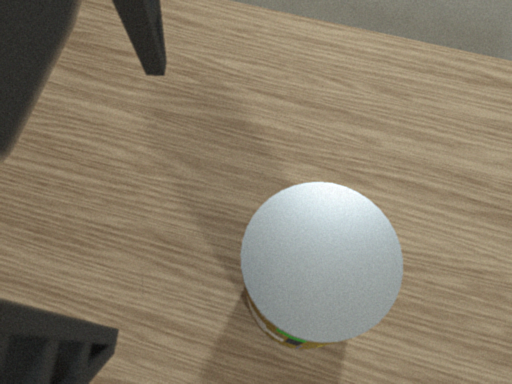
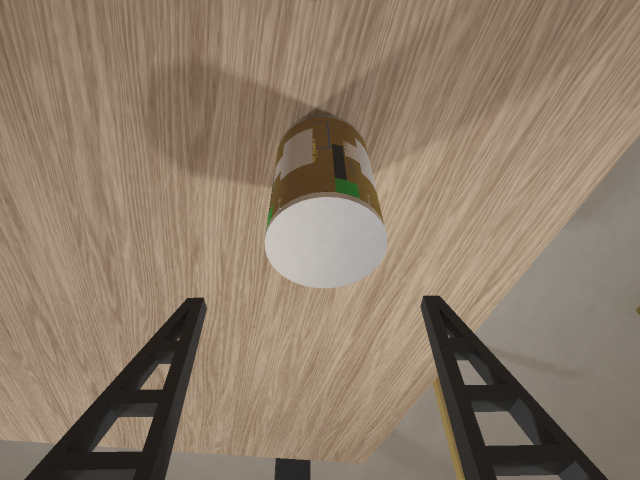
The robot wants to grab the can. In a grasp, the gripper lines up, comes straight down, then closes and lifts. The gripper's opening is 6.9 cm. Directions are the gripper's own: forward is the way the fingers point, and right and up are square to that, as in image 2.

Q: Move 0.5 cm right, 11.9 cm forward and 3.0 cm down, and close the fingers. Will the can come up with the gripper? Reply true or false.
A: false

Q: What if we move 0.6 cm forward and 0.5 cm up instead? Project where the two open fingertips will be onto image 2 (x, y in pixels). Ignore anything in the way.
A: [205, 278] and [421, 277]

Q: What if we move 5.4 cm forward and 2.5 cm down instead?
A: [240, 247] and [386, 246]

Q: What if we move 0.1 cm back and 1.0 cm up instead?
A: [198, 282] and [428, 280]

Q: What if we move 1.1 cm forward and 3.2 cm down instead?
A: [227, 333] and [401, 331]

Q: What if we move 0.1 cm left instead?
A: [203, 303] and [419, 301]

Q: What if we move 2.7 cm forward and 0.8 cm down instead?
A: [224, 262] and [402, 260]
